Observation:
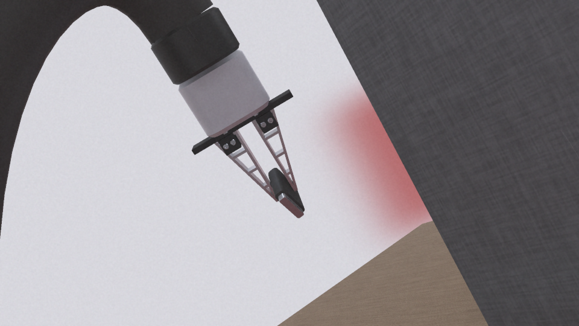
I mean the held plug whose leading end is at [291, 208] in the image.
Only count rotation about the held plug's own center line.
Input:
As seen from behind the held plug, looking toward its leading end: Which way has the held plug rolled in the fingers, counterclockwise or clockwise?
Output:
clockwise
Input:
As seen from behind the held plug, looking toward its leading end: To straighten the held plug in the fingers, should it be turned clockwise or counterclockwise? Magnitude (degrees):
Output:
11 degrees counterclockwise
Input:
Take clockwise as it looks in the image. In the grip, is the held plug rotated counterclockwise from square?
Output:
yes
